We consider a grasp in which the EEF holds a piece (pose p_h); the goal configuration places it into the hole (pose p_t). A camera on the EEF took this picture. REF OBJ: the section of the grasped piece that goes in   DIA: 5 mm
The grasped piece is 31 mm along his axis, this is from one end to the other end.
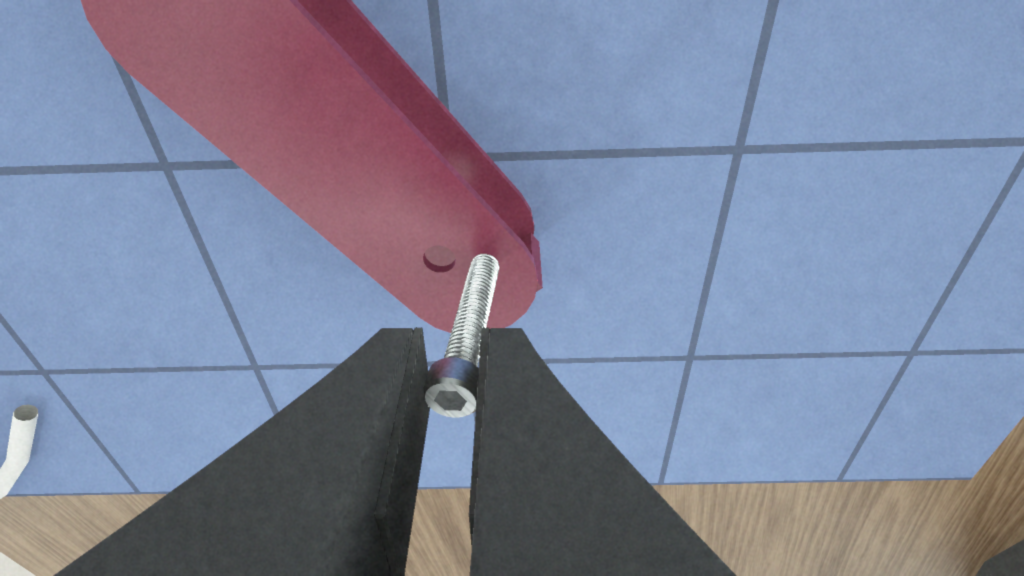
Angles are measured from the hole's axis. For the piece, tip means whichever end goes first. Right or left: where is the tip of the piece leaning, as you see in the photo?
right
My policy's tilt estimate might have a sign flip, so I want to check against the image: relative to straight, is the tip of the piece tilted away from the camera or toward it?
The tip is tilted toward the camera.
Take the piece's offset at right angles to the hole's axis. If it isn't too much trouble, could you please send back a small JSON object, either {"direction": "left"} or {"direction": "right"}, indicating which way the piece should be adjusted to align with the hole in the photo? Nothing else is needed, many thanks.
{"direction": "left"}
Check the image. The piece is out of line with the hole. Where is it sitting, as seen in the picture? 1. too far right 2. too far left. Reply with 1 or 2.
1
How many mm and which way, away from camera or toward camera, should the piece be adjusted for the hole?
2 mm away from the camera.
